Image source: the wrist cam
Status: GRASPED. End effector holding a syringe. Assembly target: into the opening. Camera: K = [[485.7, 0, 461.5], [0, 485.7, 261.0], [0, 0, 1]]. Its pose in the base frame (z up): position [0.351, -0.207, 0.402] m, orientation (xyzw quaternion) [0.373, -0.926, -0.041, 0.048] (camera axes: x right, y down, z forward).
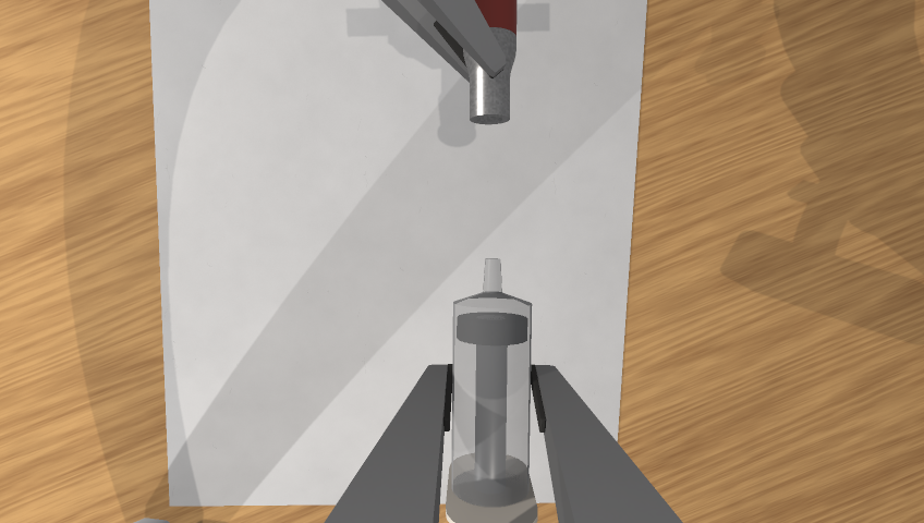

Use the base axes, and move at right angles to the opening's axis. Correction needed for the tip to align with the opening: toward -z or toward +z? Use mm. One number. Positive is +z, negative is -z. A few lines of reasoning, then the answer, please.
Move to the right ≈ -0.9 mm, along [-0.71, -0.70, 0.12]
Move further from the camera ≈ -5.6 mm, along [-0.14, -0.03, -0.99]
z: -0.9 × 0.12 + -5.6 × -0.99 = 5.4 mm
Final answer: 5.4

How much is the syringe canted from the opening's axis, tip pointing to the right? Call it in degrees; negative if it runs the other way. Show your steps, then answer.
Tip at [492, 258]
50 mm back along its center line: [490, 430]
If it were straight, that would be at [493, 431]
The difference has a component of 2.4 px to the left
At about 3.46 px/mm, that's 2.4 / 3.46 = 0.7 mm
Its tail end leans asin(0.7 / 50) = 1° that way, so its tip points to the right
Final answer: 1

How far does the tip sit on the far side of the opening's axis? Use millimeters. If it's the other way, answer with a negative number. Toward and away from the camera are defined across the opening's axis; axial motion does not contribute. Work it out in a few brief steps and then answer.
Tip at [492, 258], opening at [489, 119]
Gap along the axis ≈ 37.9 mm
Pushed straight in, it lands at [492, 124]
Its miss has a component of 5.0 px further from the camera
Scale that way ≈ 0.9 px/mm
Offset = 5.0 / 0.9 = 5.6 mm
Final answer: 5.6

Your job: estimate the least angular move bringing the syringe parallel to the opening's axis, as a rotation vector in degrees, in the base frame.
[0, 0, 1]

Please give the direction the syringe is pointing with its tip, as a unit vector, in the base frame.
[0.68, -0.73, -0.07]

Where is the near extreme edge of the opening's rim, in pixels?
[489, 116]

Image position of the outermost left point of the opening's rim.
[477, 119]

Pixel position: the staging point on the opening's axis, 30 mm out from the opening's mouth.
[489, 230]
